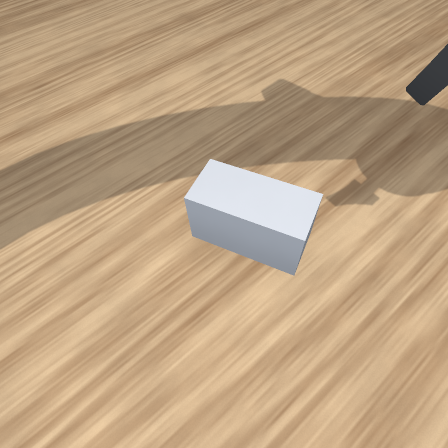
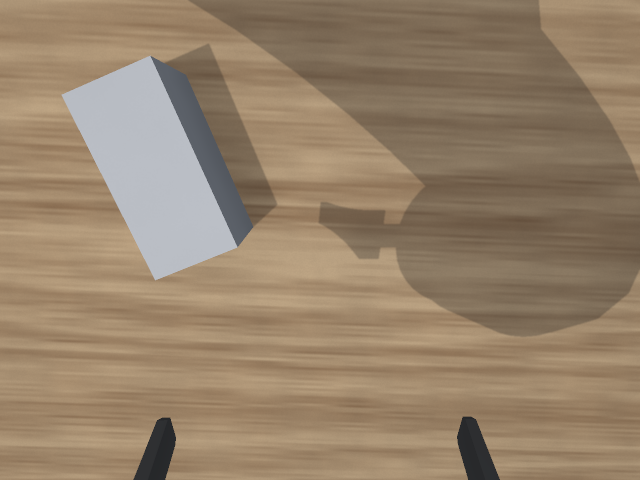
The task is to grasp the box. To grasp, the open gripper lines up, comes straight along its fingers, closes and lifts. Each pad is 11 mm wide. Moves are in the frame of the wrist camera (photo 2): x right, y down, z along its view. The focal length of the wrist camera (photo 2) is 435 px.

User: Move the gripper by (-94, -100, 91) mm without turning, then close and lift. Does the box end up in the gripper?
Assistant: No

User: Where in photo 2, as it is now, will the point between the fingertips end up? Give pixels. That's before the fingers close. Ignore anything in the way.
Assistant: (120, 133)

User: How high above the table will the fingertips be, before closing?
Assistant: 33 mm

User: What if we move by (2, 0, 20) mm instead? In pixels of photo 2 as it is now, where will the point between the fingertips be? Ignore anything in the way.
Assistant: (323, 399)

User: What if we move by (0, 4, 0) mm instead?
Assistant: (316, 443)

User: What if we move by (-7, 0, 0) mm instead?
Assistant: (289, 427)
